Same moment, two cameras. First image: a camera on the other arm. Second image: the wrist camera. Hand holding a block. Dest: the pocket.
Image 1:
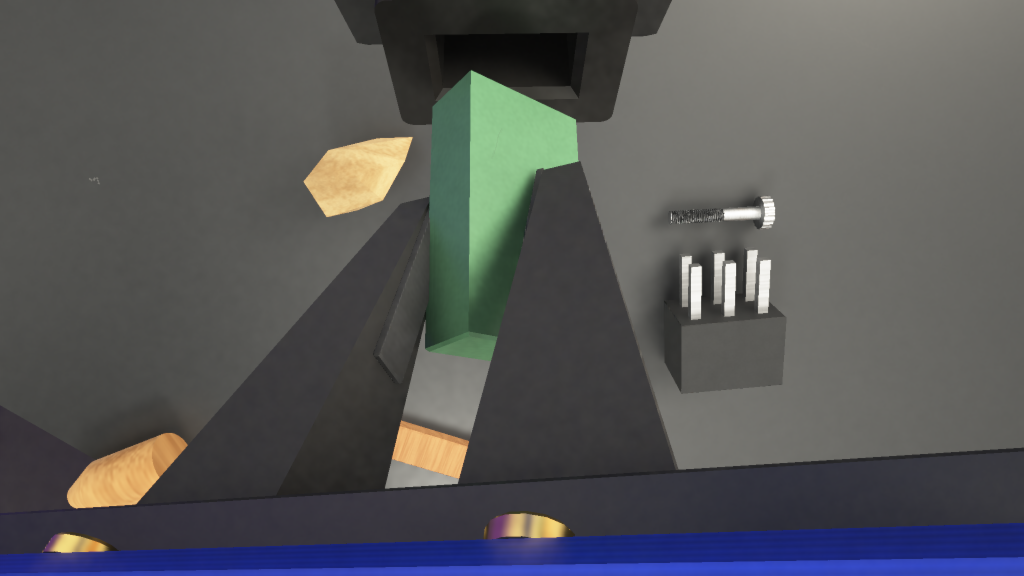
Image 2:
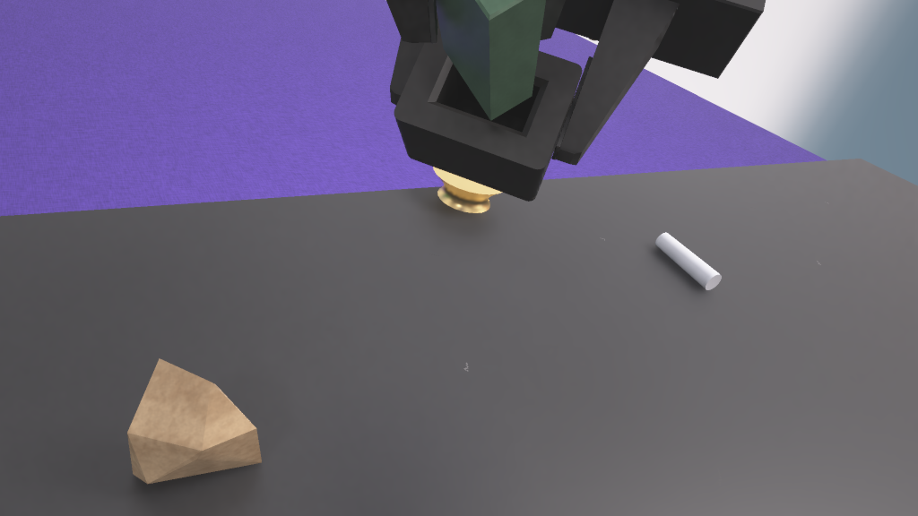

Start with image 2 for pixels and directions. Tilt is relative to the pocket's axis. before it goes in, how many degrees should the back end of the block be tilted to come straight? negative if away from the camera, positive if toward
-3°
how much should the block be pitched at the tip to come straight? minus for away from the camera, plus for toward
+3°
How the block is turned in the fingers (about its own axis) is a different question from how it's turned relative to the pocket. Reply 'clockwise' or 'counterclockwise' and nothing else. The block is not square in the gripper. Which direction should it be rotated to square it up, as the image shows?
clockwise
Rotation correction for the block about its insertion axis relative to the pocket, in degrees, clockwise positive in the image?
-37
